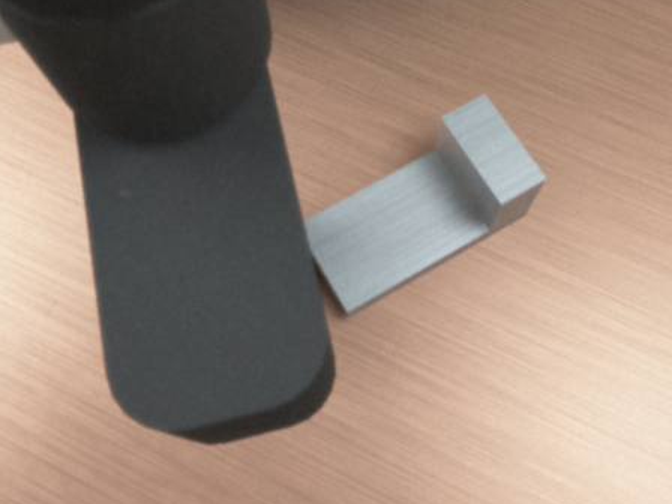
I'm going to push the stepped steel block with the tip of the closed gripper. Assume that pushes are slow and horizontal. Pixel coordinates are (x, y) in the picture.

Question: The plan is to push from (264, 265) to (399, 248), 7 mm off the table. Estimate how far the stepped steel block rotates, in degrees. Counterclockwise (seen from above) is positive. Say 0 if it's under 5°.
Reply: 7
